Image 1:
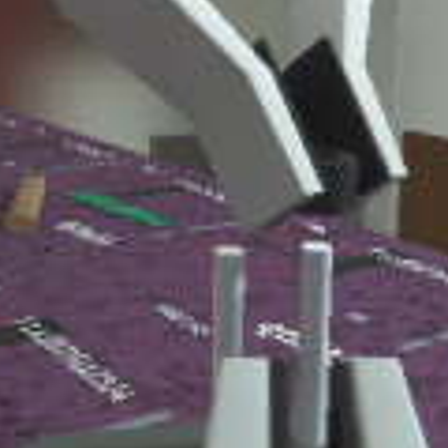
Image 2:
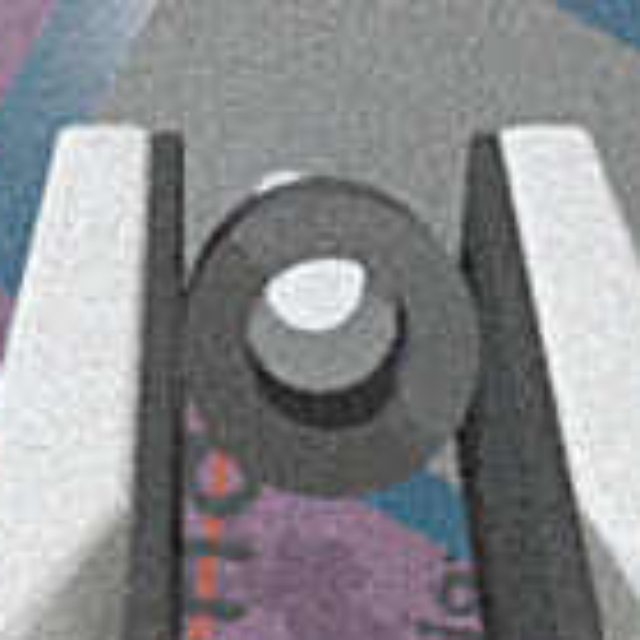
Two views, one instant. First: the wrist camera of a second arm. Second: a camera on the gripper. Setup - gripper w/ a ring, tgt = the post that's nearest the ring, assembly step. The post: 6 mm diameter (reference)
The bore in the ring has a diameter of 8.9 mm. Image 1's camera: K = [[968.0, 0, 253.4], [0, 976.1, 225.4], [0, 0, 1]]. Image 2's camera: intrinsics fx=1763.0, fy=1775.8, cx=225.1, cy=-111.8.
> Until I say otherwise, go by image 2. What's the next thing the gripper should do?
It's lined up and straight, so guide it straight on.
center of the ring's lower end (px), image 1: [316, 205]
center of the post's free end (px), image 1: [317, 246]
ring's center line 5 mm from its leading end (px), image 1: [316, 180]
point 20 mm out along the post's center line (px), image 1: [320, 147]
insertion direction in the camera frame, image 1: [-0.02, 0.97, 0.25]
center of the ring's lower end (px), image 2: [320, 313]
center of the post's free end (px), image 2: [313, 280]
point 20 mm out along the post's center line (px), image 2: [332, 338]
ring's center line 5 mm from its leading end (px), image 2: [325, 329]
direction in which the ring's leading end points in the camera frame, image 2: [0.00, 0.07, 1.00]
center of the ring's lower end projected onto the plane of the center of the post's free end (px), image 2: [313, 291]
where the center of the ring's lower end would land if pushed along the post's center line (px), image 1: [314, 245]
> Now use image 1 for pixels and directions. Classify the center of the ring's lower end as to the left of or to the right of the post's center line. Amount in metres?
left, 0.0005 m
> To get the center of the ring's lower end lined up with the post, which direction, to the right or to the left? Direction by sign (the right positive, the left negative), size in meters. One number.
0.0005
